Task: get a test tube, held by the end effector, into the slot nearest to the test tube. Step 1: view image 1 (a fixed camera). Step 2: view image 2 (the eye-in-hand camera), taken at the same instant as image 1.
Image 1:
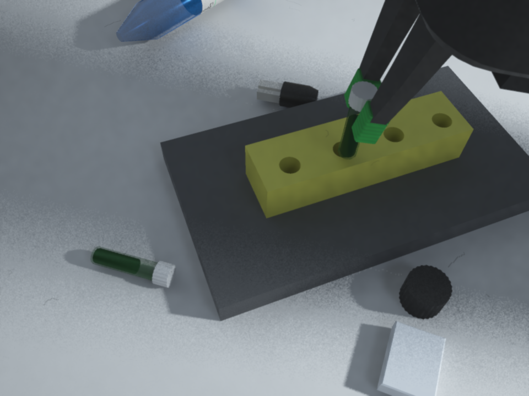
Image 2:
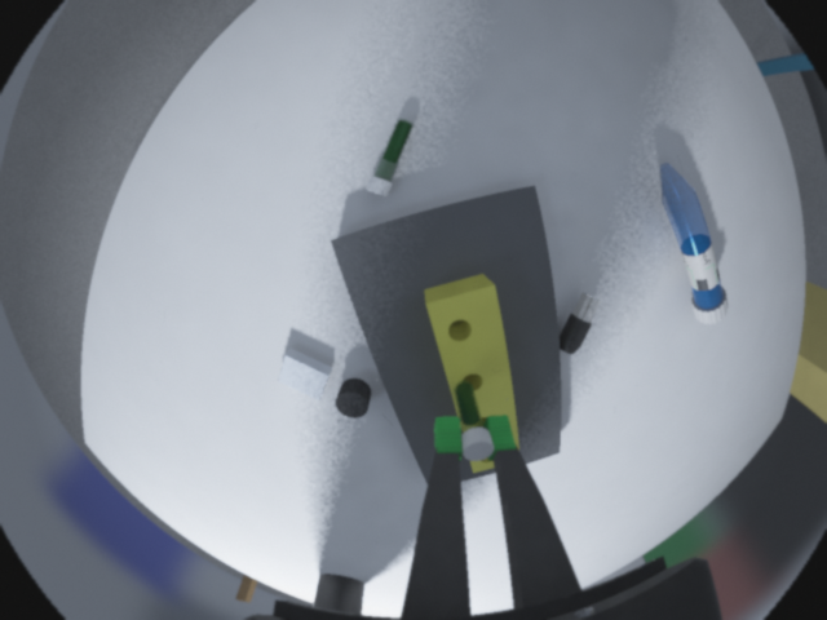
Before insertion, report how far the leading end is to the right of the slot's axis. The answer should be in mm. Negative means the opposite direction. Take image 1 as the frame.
2.2
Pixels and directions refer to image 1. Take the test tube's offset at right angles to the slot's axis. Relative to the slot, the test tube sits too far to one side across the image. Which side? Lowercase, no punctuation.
right
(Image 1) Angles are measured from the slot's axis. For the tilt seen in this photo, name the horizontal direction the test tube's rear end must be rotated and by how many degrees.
Left, 2°
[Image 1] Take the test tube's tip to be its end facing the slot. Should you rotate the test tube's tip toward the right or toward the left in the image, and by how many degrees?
Toward the right, 2°
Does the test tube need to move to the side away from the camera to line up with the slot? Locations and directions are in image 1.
Yes
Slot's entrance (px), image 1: (343, 149)
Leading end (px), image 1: (346, 153)
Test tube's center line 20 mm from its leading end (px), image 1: (355, 124)
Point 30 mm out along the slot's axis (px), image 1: (352, 106)
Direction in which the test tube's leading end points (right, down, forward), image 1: [-0.06, 0.59, 0.80]
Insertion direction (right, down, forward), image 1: [-0.02, 0.58, 0.81]
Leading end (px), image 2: (463, 387)
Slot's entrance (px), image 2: (472, 382)
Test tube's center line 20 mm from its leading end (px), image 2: (469, 414)
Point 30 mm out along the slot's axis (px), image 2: (484, 422)
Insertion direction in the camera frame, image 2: [0.00, -0.33, 0.95]
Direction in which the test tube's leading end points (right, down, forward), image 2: [-0.01, -0.36, 0.93]
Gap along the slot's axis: 3.0 mm
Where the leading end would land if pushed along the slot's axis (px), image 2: (462, 383)
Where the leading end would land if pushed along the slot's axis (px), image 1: (346, 157)
